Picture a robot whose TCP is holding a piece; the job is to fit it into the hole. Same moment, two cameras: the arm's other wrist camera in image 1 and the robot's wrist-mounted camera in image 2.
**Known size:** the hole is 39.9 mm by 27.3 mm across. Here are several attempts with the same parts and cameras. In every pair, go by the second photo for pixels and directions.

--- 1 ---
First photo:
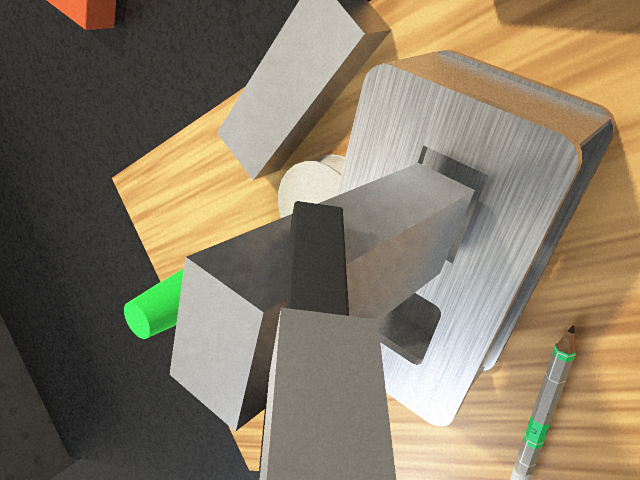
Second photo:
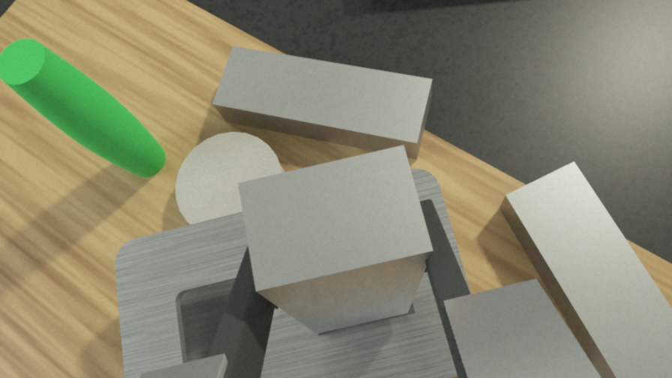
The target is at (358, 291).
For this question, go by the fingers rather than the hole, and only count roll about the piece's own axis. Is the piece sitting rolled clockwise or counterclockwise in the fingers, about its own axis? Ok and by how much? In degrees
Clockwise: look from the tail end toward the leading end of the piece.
0°
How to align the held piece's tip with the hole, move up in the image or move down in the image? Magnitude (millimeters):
Up, 2.3 mm
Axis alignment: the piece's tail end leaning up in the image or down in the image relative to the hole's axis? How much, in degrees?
Up, 1°
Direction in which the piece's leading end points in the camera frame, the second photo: [0.07, 0.32, 0.95]
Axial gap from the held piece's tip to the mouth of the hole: 10.7 mm

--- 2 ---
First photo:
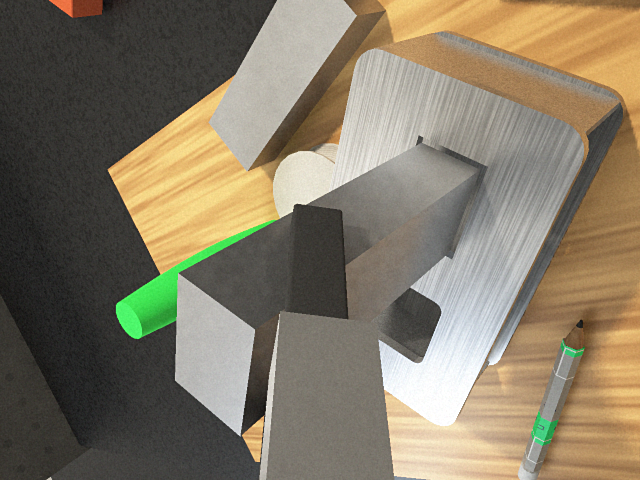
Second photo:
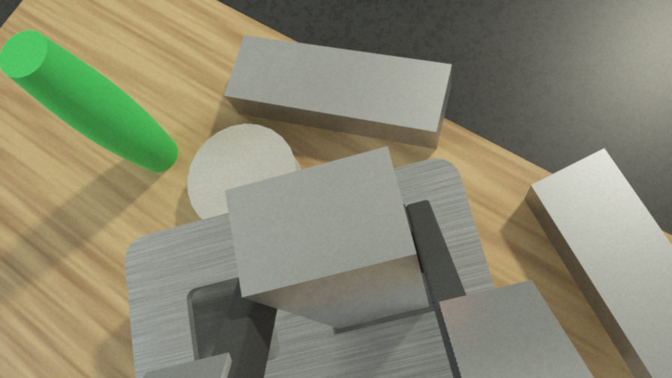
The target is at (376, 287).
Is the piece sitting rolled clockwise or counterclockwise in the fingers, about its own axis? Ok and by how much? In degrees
0°
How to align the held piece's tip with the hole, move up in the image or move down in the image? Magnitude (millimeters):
0.0 mm
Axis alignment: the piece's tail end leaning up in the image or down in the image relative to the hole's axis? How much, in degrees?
0°
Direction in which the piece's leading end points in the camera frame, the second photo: [0.18, 0.29, 0.94]
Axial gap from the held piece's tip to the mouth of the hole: 0.2 mm

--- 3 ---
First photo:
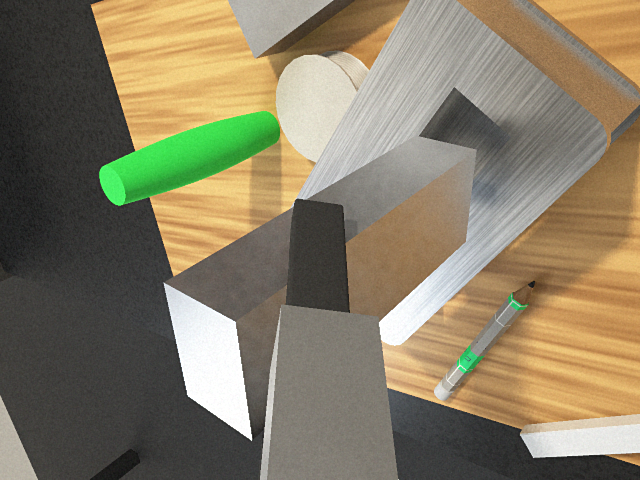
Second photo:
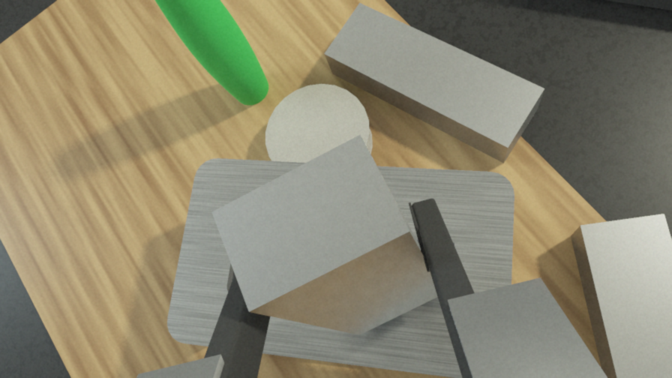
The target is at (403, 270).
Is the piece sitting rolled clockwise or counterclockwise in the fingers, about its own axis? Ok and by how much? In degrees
Counterclockwise, 12°
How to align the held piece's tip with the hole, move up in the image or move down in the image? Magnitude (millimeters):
Up, 8.6 mm
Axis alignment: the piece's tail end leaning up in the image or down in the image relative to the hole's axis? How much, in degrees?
0°
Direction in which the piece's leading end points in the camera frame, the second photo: [0.24, 0.28, 0.93]
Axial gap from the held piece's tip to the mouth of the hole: 17.7 mm

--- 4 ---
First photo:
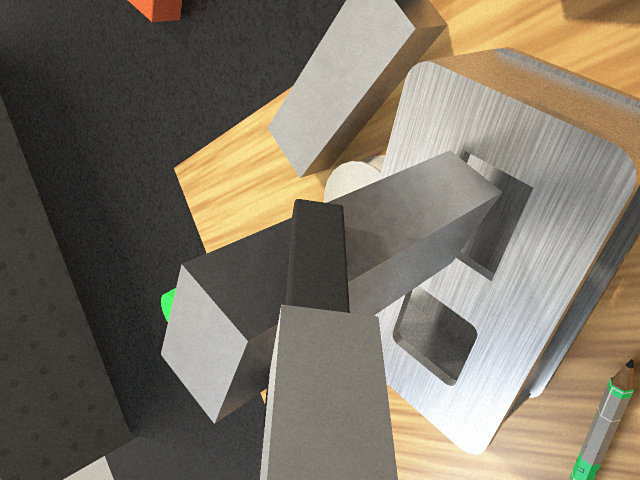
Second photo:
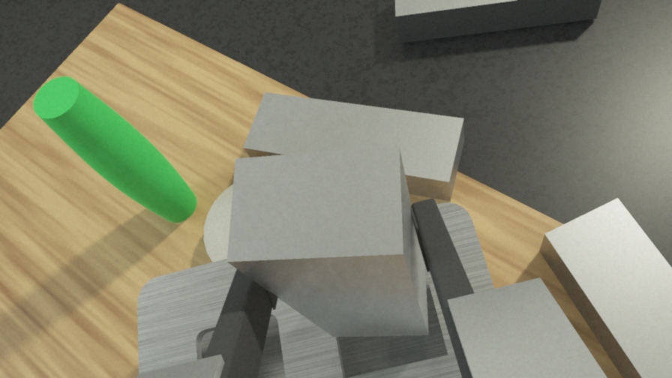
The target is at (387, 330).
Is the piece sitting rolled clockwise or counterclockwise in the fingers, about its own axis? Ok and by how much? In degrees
Clockwise, 12°
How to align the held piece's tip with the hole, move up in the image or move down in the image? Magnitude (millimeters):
Down, 9.0 mm
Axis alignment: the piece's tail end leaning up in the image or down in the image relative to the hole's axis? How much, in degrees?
Down, 3°
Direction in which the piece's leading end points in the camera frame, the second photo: [0.19, 0.37, 0.91]
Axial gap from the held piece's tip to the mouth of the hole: 4.0 mm

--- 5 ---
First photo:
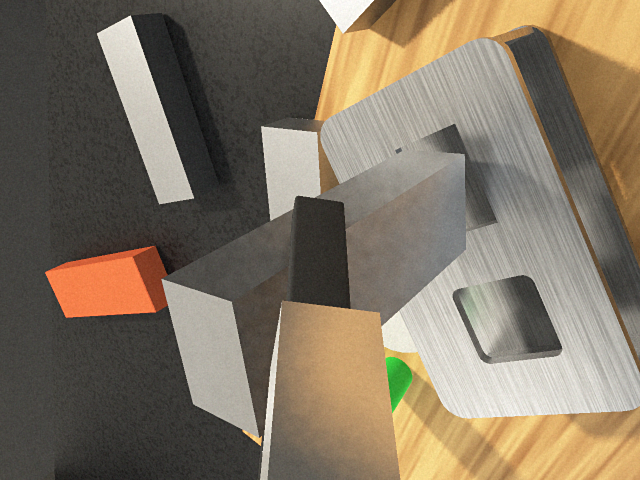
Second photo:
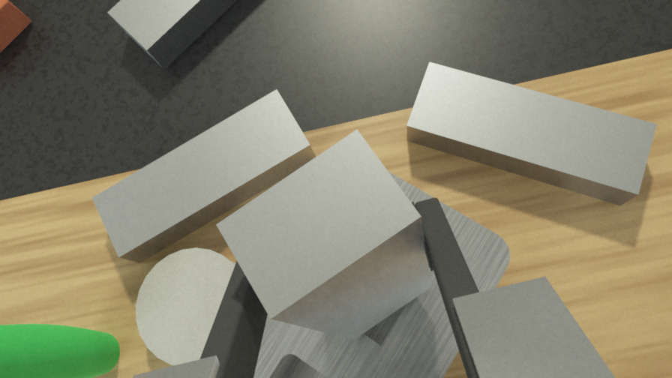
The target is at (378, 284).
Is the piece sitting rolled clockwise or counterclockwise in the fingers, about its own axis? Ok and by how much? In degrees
Counterclockwise, 20°
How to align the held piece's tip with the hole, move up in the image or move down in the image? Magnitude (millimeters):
Up, 2.1 mm
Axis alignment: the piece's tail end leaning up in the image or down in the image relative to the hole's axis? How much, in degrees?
Up, 2°
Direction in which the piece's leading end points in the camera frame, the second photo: [0.18, 0.29, 0.94]
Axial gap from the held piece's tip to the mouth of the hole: 12.4 mm

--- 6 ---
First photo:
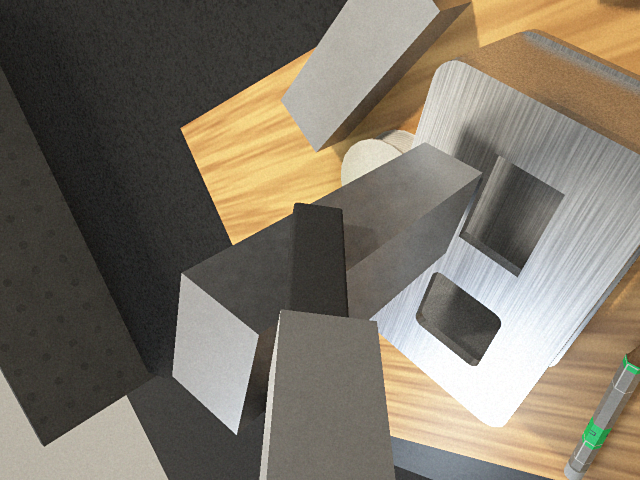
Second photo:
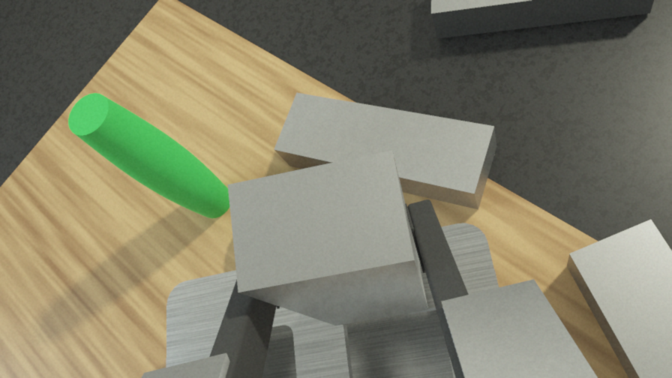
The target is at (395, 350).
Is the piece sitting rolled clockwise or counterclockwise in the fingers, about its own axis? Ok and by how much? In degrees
Clockwise, 4°
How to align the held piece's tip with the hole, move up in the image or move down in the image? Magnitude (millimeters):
Down, 22.5 mm
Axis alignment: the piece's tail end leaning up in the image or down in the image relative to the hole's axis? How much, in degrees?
Down, 5°
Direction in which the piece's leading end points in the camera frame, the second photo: [0.18, 0.29, 0.94]
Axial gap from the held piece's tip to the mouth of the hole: 11.9 mm
